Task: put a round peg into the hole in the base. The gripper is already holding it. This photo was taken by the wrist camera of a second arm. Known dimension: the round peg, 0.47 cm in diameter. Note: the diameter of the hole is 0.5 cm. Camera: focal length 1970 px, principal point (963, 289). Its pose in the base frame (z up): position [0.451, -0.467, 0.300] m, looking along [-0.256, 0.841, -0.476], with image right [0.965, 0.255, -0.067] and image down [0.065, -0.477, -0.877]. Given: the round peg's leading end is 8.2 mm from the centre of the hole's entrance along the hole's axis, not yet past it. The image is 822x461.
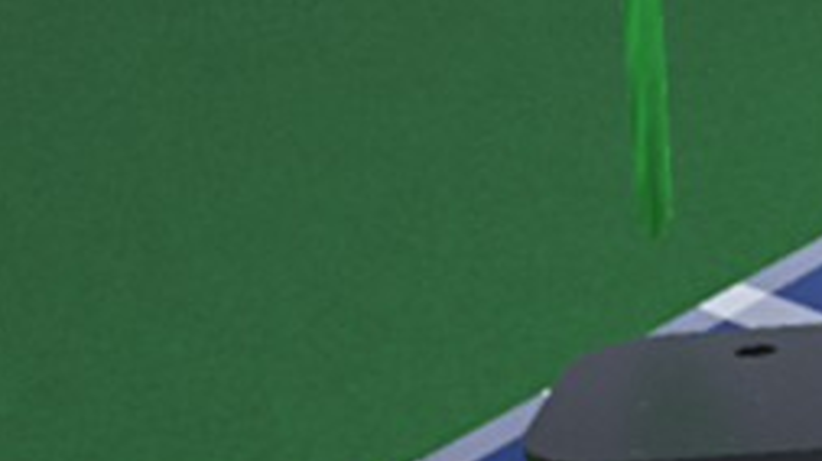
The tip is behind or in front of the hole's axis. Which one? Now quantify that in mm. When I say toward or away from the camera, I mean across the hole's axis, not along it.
29.1 mm behind

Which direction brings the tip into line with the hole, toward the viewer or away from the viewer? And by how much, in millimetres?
29.1 mm toward

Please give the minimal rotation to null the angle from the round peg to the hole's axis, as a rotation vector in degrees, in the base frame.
[1, -3, 1]
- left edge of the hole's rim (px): (733, 353)
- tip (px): (654, 236)
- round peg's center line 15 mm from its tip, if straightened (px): (640, 120)
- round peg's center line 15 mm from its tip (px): (648, 120)
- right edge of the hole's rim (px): (777, 348)

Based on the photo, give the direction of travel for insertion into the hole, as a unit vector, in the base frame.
[0.06, -0.22, -0.97]
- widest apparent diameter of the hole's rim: 44 px
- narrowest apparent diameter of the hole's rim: 12 px

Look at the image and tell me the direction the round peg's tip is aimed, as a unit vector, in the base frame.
[0.00, -0.23, -0.97]
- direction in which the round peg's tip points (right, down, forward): [0.01, 0.96, 0.27]

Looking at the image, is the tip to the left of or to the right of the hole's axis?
left

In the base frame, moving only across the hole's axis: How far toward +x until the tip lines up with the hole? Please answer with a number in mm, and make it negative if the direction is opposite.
+21.6

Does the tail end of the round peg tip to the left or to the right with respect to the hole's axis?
right

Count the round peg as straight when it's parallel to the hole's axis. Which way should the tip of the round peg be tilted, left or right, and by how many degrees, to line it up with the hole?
Right, 3.5 degrees
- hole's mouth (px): (755, 351)
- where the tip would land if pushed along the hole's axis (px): (661, 297)
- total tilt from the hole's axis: 3.6°
